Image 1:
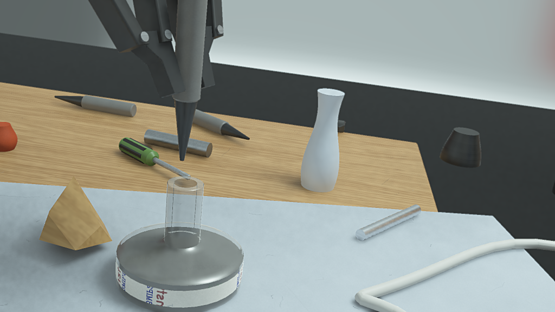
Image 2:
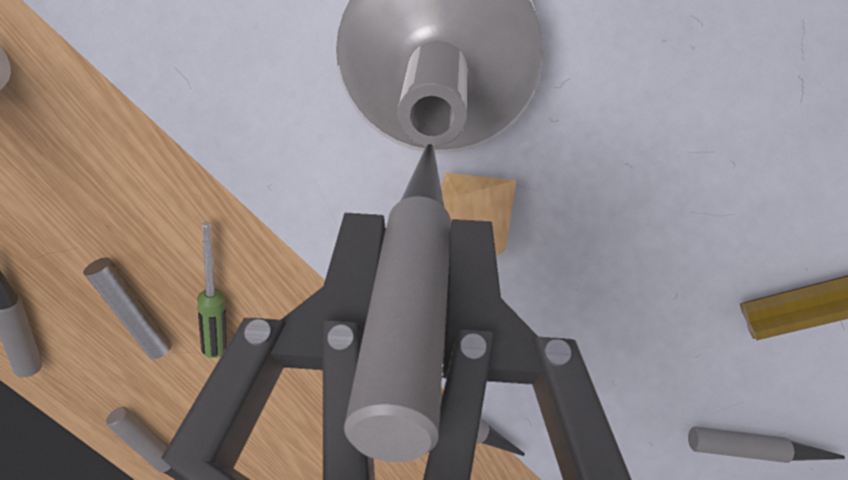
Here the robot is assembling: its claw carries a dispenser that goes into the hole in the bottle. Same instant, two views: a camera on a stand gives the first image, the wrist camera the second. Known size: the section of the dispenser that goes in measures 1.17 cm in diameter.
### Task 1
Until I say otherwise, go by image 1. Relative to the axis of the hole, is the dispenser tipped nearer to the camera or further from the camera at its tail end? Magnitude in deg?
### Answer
0°

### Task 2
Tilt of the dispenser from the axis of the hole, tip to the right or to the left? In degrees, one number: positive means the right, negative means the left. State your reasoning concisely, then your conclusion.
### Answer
Tip at [181, 160]
50 mm back along its center line: [188, 65]
If it were straight, that would be at [187, 65]
The difference has a component of 0.5 px to the right
At about 2.06 px/mm, that's 0.5 / 2.06 = 0.2 mm
Its tail end leans asin(0.2 / 50) = 0° that way
So: 0

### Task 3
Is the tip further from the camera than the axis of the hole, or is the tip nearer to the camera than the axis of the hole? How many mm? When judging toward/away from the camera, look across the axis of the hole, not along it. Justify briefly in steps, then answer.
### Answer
Image 1: tip at [181, 160], hole at [185, 182]
Image 2: tip at [429, 147], hole at [431, 116]
Let g be the gap along the axis, d the offset away from image 1's camera, and s the offset to the right in image 1
s ≈ -2.7 mm
In image 1 it looks 11.7 mm out along the axis: 0.92 g + 0.39 d = 11.7
In image 2 it looks 0.4 mm across the axis (right is positive): -0.71 d - 0.71 s = 0.4
Solving: g = 11.8 mm, d = 2.1 mm
So: 2.1 mm further

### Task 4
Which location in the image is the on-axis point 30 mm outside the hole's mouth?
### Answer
[189, 128]

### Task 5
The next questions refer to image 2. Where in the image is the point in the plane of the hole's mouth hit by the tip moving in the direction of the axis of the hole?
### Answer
[432, 127]

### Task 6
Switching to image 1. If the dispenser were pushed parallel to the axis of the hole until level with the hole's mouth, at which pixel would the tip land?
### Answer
[180, 181]

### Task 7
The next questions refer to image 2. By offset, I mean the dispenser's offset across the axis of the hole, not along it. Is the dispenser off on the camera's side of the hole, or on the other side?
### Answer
the other side

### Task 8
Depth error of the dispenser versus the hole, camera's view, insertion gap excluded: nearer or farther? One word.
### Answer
farther
